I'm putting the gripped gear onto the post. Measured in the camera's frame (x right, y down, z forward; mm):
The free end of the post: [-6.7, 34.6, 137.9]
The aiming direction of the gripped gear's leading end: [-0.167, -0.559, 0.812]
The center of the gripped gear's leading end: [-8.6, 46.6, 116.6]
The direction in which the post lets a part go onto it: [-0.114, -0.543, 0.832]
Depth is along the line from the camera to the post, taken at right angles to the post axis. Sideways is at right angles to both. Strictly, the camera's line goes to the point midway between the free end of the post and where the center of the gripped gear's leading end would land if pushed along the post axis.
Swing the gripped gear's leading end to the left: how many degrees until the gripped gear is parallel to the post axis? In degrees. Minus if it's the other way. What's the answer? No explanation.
-3
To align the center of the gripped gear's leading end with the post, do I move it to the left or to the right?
right
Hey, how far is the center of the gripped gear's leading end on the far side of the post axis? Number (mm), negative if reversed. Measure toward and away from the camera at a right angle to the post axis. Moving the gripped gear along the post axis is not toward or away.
-1.7
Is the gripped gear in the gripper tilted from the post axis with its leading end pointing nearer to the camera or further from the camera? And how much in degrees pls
nearer, 1 deg
